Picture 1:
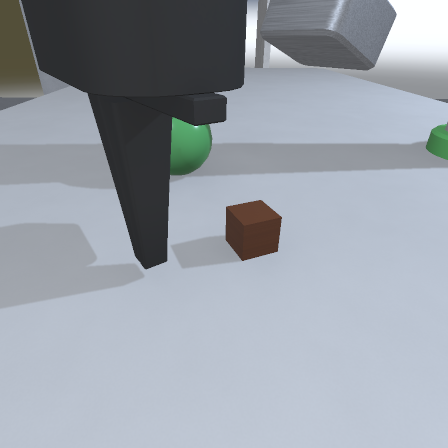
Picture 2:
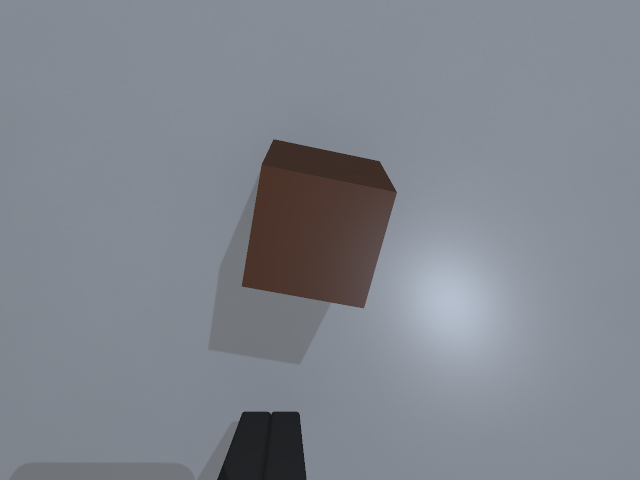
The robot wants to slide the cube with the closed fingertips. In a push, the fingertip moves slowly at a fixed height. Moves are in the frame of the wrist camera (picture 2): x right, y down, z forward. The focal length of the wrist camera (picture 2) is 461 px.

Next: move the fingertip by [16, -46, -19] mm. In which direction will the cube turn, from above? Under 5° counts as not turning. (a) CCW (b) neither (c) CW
a
